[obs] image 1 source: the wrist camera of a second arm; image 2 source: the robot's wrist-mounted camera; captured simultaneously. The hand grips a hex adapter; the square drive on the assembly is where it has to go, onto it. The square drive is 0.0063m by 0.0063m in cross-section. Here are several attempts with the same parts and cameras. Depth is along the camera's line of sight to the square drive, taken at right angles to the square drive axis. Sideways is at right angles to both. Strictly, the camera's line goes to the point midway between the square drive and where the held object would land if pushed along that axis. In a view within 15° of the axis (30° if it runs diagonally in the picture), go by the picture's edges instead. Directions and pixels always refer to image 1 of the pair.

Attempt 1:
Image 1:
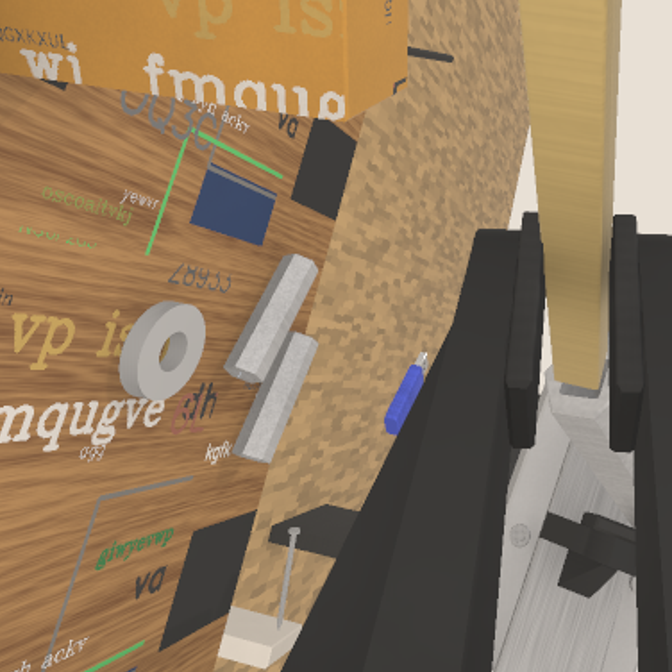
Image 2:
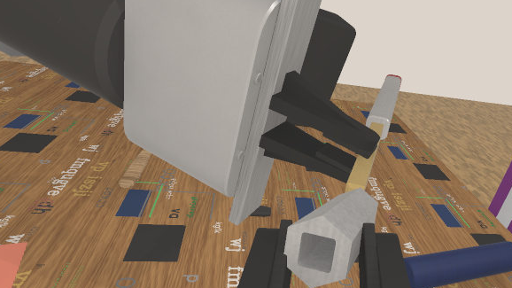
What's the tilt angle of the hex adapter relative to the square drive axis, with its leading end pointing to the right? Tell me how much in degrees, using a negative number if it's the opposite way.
-19
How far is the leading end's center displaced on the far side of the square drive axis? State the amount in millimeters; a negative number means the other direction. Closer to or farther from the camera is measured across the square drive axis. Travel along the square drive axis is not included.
+2.5
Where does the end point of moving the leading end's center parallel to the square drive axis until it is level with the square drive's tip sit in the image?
[584, 350]
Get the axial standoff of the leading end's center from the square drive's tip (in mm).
9.0

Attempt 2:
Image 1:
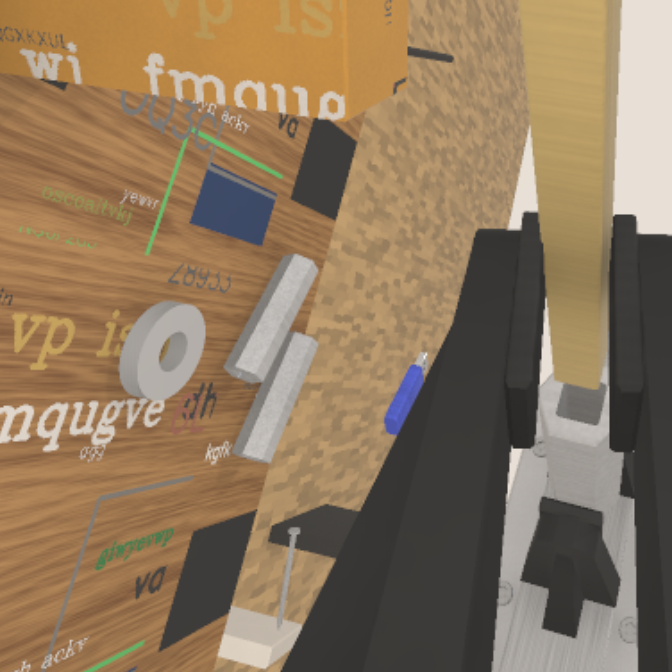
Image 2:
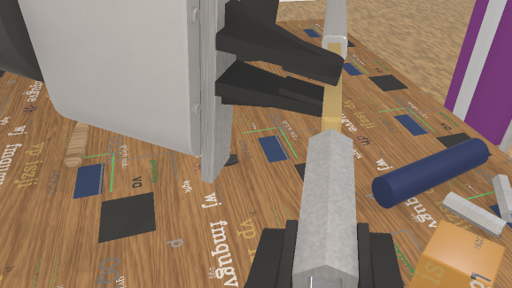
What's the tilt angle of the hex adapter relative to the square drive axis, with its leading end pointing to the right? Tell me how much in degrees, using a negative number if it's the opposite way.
0
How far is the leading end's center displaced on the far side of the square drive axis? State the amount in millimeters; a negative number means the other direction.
0.0
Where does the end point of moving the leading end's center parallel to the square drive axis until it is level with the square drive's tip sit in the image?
[581, 367]
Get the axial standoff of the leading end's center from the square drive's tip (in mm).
11.7

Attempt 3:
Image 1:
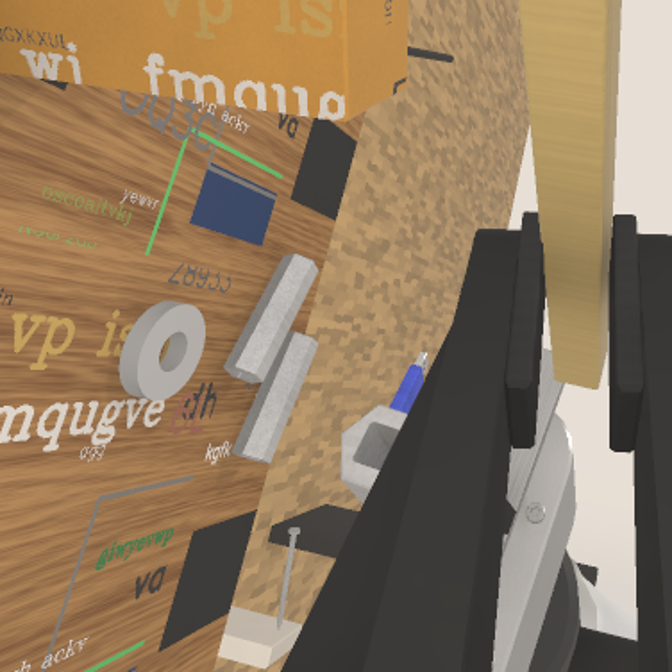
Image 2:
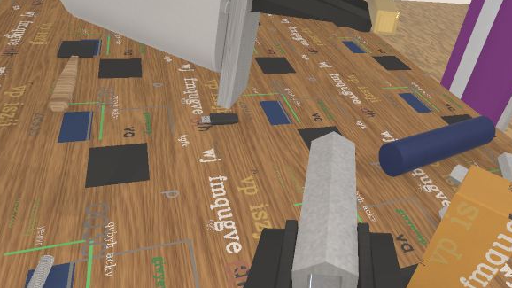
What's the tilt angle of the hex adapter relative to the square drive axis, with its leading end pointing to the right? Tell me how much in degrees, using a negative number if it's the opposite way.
-1
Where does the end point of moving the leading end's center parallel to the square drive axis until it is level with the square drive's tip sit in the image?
[344, 393]
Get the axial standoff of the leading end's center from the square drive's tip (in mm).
21.7

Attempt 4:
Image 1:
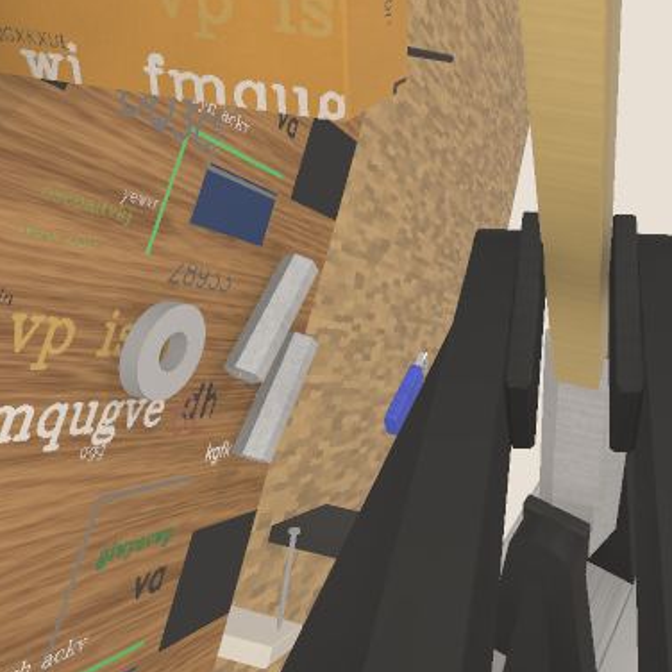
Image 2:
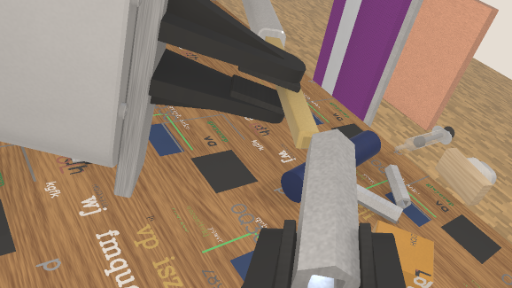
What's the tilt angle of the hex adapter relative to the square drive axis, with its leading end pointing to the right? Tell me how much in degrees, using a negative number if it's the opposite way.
+4
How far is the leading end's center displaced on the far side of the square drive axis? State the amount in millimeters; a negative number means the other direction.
+5.8
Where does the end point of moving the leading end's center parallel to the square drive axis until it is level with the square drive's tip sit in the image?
[592, 329]
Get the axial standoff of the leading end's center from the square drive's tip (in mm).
2.9

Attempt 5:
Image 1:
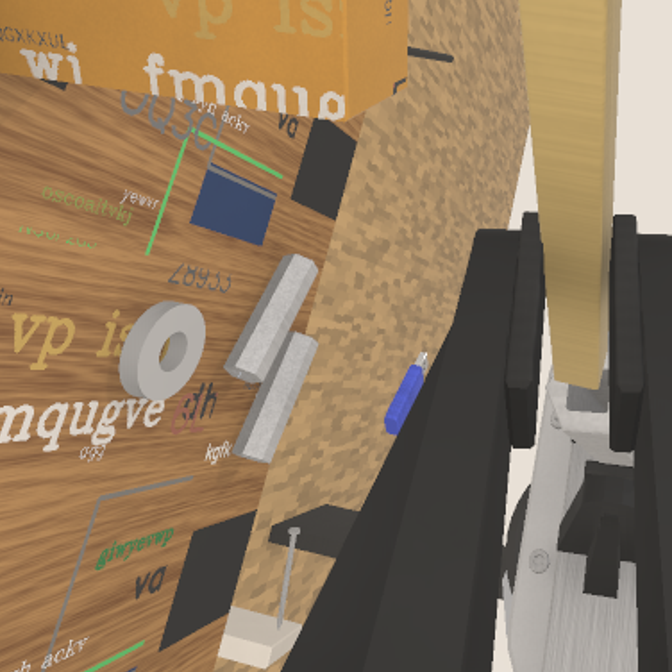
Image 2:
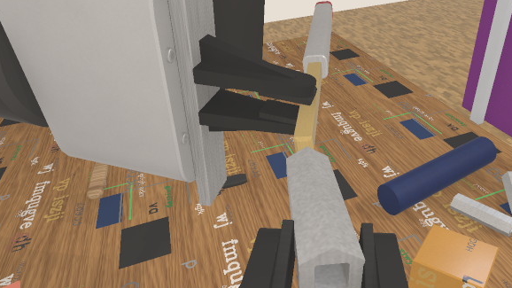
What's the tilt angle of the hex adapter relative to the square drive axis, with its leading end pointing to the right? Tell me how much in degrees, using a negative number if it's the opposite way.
-11
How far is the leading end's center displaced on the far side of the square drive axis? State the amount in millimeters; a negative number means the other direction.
+2.1
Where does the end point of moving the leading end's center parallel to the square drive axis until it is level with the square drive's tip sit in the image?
[588, 353]
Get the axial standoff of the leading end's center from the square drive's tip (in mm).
13.1

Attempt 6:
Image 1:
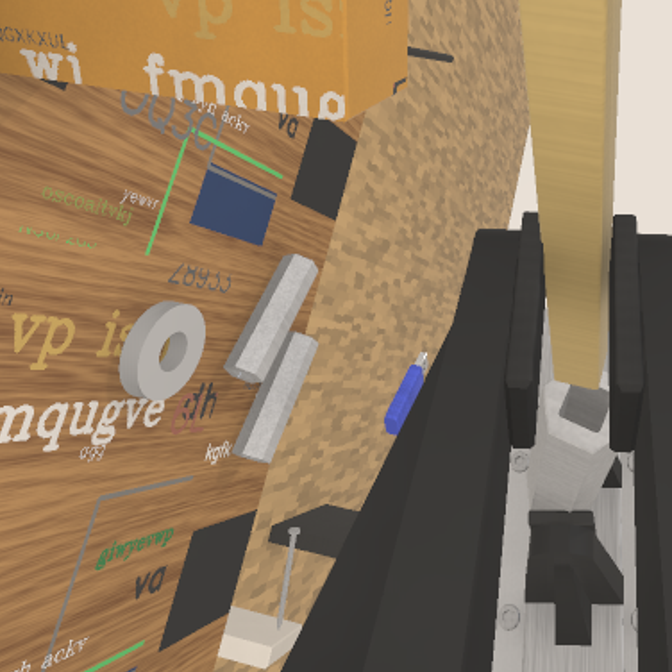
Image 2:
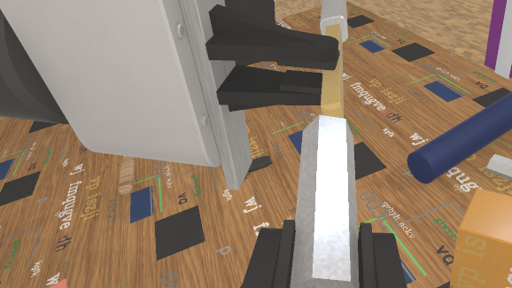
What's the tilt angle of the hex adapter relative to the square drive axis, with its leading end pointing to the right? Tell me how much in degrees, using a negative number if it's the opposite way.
+7
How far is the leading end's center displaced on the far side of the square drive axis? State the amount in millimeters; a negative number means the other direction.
-1.0
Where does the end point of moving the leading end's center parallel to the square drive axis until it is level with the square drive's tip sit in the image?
[586, 374]
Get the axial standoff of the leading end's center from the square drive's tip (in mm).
11.0
